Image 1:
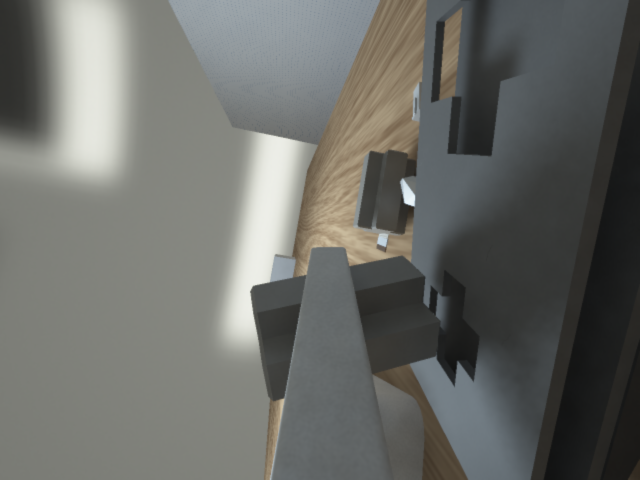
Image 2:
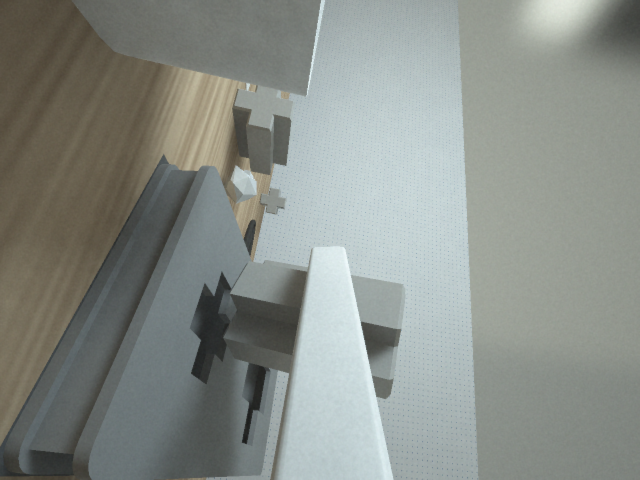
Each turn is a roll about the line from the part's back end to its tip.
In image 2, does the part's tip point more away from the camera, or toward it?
away
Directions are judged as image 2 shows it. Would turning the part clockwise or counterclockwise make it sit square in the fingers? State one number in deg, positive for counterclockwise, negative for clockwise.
-9
